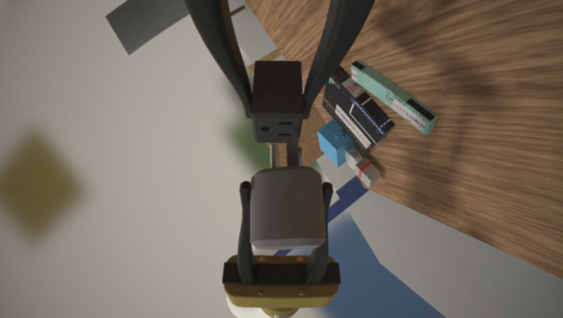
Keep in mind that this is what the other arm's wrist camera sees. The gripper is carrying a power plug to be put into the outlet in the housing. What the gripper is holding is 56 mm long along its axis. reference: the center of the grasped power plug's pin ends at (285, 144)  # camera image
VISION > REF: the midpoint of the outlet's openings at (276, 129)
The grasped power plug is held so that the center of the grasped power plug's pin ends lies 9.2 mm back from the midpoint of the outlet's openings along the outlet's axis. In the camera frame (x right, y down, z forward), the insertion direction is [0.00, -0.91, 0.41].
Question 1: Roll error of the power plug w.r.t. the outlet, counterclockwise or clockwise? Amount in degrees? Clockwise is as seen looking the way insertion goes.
counterclockwise, 13°

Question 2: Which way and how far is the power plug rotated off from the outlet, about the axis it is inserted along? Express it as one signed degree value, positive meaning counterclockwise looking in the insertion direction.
+13°

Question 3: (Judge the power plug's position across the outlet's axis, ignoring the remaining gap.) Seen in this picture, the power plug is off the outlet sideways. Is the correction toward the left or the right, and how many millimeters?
Toward the left, 4.8 mm

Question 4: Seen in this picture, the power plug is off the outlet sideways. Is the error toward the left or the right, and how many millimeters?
Toward the right, 4.8 mm

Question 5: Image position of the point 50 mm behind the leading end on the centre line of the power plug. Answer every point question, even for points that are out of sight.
(287, 236)

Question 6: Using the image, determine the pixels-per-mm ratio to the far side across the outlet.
0.9

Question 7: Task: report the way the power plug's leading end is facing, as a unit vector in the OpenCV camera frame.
[-0.02, -0.92, 0.39]

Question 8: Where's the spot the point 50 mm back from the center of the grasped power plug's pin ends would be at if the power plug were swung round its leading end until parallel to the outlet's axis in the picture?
(285, 236)

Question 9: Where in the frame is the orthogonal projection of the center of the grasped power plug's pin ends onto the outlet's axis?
(276, 144)

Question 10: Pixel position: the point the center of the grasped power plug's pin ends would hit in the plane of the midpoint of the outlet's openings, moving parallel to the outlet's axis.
(285, 129)
